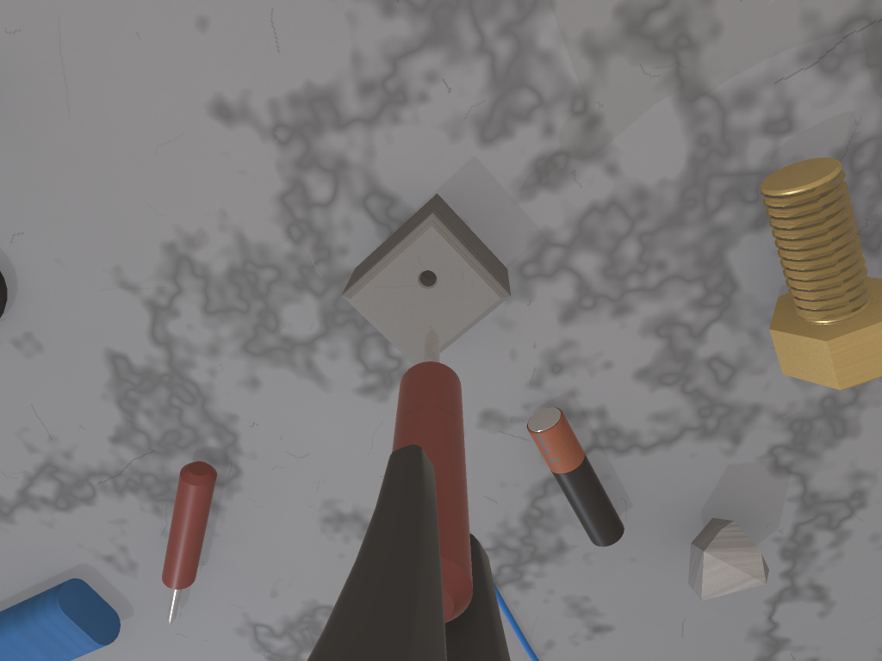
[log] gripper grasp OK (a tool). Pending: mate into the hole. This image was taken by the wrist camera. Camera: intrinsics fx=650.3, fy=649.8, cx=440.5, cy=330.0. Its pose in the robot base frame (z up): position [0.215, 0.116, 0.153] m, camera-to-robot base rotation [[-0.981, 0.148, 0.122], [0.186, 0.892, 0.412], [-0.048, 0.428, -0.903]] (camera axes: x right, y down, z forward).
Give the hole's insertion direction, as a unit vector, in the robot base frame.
[0.00, 0.00, -1.00]

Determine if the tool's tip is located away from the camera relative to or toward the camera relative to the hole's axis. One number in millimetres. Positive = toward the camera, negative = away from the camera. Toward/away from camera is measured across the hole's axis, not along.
-3.2

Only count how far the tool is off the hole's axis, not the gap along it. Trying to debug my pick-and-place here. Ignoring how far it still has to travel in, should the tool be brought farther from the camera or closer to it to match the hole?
Closer

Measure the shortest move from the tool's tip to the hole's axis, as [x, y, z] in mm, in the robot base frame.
[1.3, -3.9, 0.0]

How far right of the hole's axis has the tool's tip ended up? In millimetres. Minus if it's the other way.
2.6

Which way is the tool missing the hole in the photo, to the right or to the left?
It's missing it to the right.

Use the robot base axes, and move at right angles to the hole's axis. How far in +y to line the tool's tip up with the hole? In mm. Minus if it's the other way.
-3.9

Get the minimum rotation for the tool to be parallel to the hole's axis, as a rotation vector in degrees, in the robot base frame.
[0, 3, 0]

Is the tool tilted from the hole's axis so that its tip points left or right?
left

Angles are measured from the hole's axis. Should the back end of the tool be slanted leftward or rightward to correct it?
It should be slanted leftward.

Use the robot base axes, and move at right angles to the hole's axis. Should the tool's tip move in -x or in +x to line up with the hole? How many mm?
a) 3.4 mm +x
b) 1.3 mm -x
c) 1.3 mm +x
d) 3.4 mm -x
c
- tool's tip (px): (432, 329)
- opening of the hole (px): (427, 279)
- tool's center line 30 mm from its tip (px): (429, 409)
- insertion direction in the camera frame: [0.05, -0.43, 0.90]
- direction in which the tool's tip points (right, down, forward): [0.00, -0.42, 0.91]
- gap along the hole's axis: 18.2 mm
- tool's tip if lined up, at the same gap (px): (421, 312)
